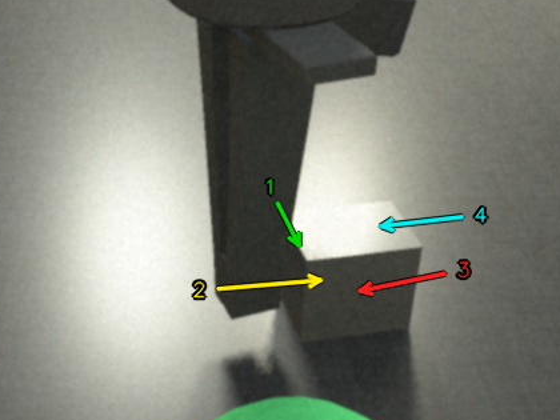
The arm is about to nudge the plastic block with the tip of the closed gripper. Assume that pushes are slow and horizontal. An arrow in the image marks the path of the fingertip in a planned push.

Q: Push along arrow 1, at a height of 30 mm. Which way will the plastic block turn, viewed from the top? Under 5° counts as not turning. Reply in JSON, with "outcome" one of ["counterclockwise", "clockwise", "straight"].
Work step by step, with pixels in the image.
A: The push goes from [278, 203] to [298, 245].
In the image, it goes mostly down.
The center of mass is at [346, 270]. Projected to the push's height, it's at [348, 246].
The push's line passes left of the center of mass.
Pushing down, left of the center of mass, turns it counterclockwise.
Answer: {"outcome": "counterclockwise"}
